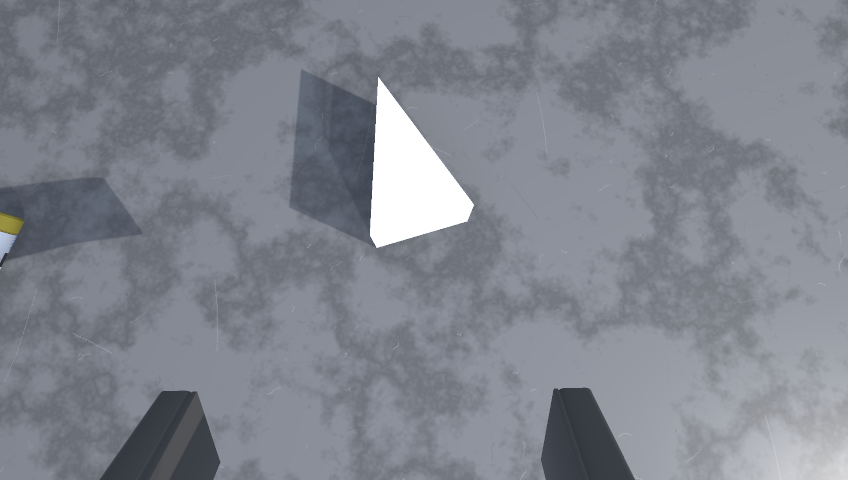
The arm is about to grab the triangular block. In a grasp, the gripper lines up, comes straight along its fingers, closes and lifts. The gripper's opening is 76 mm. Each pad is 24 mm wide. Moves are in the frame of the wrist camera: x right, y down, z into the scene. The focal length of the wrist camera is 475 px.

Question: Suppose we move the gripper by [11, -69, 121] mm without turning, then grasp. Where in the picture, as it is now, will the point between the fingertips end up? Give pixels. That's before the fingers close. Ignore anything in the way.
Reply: [424, 183]

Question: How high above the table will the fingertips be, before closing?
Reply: 27 mm

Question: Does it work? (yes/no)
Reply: yes
